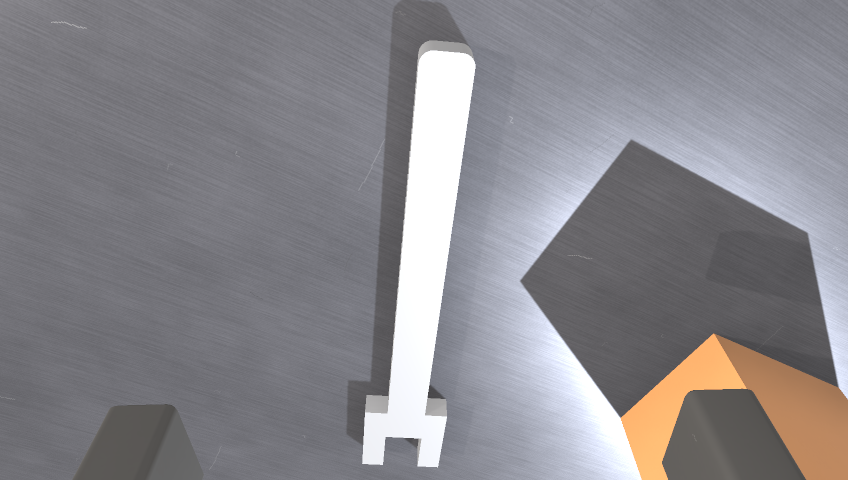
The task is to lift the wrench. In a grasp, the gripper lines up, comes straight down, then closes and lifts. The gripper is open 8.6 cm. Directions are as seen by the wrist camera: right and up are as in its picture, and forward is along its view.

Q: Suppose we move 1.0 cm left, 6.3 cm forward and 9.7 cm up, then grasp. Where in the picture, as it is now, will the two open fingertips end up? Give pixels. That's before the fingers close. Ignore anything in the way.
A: (245, 28) and (544, 19)

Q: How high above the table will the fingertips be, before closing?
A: 0.6 cm

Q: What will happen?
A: It slips out as the fingers close.

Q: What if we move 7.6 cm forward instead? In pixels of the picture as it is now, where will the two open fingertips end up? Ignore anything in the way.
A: (290, 356) and (566, 348)

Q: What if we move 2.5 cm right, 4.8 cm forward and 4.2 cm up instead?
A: (361, 217) and (689, 207)

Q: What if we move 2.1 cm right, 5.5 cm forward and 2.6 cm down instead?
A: (349, 467) and (664, 458)

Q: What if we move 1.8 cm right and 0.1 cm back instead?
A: (289, 443) and (774, 430)
